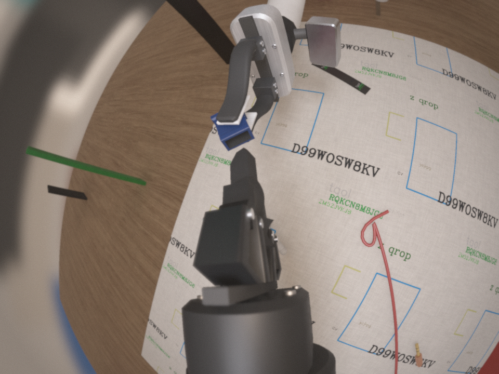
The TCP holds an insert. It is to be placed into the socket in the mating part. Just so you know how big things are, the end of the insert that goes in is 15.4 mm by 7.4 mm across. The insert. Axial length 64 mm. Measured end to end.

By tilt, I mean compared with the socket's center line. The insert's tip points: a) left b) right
b
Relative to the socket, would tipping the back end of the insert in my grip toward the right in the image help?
Yes
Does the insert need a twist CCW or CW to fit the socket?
It needs a 25° twist CW.
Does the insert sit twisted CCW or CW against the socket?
It sits twisted 25° CCW.
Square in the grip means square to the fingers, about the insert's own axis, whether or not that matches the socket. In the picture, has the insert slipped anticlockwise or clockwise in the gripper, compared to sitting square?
anticlockwise
